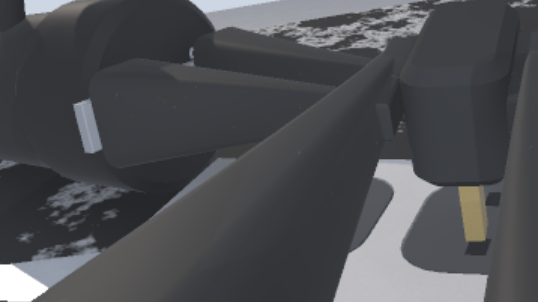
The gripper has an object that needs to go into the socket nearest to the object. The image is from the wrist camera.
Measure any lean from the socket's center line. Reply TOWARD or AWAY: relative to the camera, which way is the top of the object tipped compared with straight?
TOWARD

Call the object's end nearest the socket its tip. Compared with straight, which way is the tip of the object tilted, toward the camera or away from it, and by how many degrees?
Away from the camera, 5°

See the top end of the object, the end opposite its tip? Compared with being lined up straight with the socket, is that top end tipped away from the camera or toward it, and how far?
Toward the camera, 5 degrees.

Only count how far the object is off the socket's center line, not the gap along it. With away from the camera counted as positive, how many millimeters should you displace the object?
3.9 mm

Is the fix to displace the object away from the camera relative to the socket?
Yes

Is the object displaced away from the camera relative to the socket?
No

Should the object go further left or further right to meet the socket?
right

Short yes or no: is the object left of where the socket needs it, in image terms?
Yes

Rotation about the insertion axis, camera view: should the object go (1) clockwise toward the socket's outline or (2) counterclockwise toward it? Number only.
1

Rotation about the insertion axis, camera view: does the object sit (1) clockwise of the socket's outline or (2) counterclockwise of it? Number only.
2
